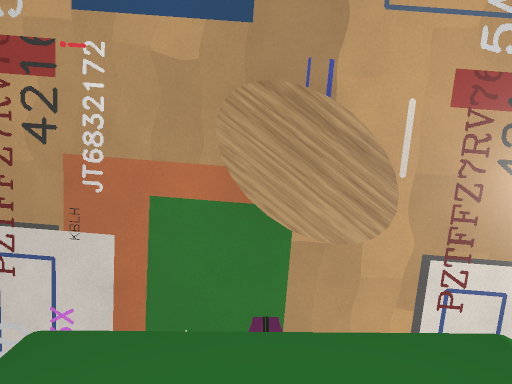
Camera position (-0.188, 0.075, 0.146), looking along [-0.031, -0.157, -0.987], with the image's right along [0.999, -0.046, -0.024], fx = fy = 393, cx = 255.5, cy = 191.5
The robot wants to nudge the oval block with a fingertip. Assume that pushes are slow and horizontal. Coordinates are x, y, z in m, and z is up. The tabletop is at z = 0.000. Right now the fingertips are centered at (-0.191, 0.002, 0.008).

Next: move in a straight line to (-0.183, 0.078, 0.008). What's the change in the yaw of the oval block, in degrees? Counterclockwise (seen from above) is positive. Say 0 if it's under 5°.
-36
